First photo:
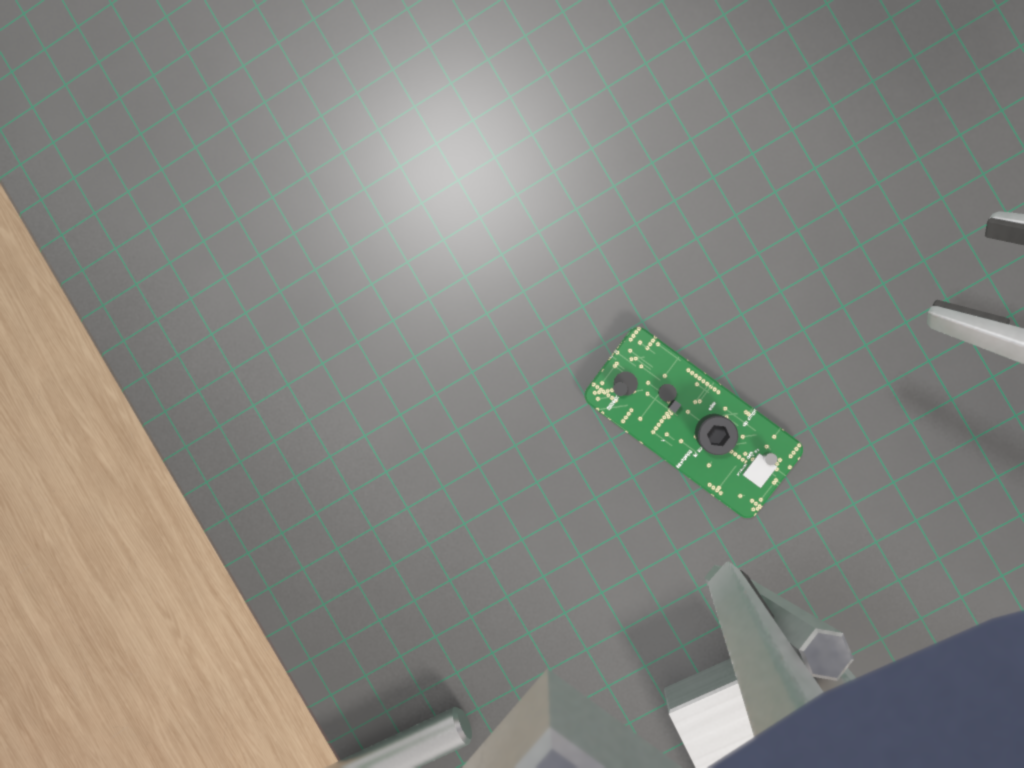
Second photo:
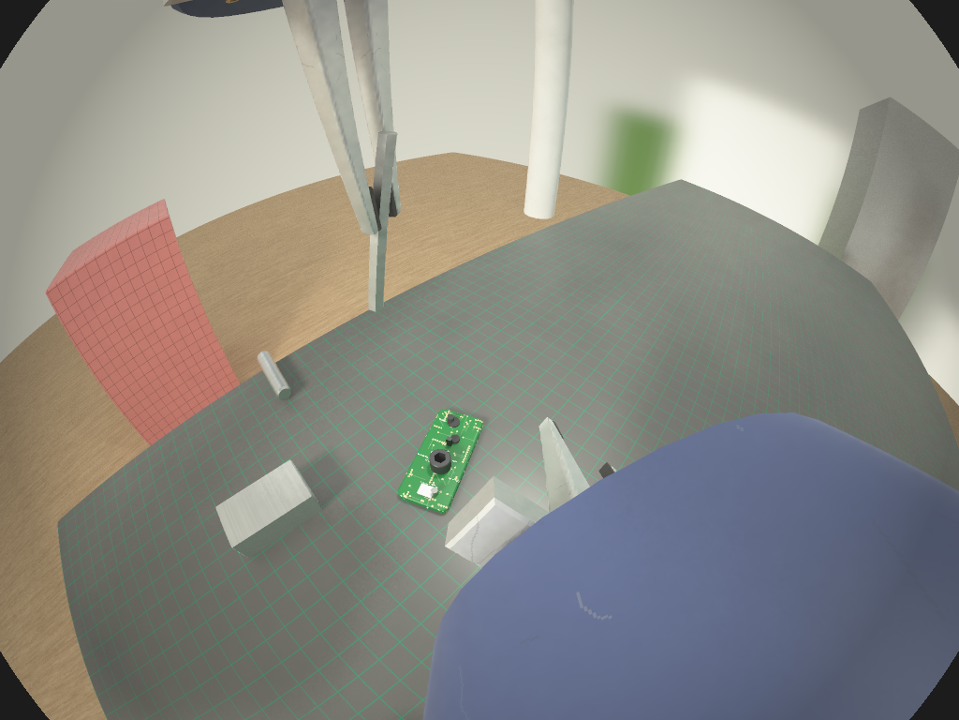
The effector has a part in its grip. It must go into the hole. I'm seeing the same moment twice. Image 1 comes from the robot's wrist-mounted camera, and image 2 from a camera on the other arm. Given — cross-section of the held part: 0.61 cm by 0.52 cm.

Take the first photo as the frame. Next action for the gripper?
Tilt the part's rear end 2° to the left and 8° toward the bottom of the picture, pivoting on its tip. Twist it 2° anticlockwise, as seen from its rear end. Shift the part 13 mm to the right and 17 mm toward the top of the picture. Then guide it straight in.

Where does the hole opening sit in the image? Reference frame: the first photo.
(718, 435)

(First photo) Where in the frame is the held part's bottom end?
(720, 580)

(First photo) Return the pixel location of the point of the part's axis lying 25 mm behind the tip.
(752, 602)

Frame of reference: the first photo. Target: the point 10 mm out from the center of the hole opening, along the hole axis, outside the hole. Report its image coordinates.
(724, 439)

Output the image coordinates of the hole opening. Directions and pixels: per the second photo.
(440, 457)

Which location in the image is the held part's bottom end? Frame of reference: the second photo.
(375, 307)

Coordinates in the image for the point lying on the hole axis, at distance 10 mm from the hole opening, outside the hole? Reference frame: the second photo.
(439, 447)

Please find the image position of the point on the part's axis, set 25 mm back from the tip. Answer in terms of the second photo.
(378, 244)

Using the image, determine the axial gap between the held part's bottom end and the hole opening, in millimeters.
87

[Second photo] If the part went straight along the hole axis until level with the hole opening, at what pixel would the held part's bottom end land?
(402, 444)

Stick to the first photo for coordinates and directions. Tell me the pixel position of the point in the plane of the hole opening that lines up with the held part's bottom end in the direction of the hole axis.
(672, 494)
